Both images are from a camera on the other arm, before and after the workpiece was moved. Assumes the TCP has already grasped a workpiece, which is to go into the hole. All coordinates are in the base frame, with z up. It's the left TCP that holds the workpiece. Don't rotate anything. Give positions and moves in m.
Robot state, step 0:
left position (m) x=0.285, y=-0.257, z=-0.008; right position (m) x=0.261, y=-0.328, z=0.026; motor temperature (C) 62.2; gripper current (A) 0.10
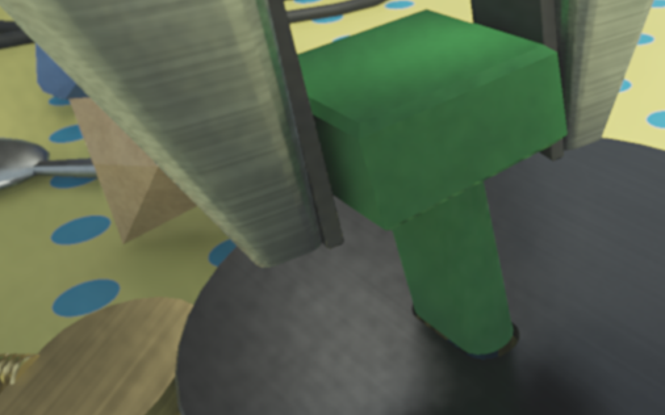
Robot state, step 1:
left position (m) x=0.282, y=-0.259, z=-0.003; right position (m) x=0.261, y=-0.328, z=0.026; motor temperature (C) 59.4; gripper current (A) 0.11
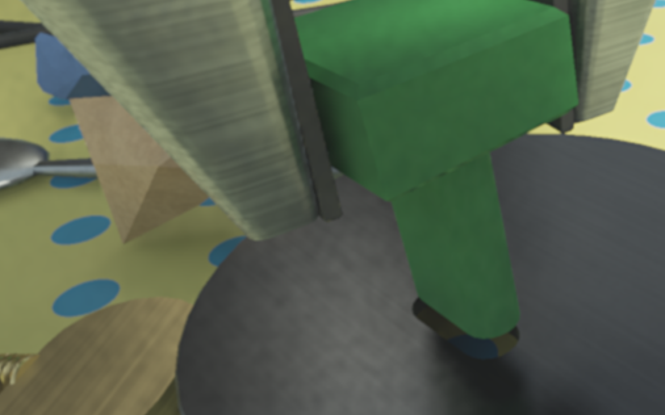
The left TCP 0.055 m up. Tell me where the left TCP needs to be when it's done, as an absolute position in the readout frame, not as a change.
x=0.282, y=-0.259, z=0.052
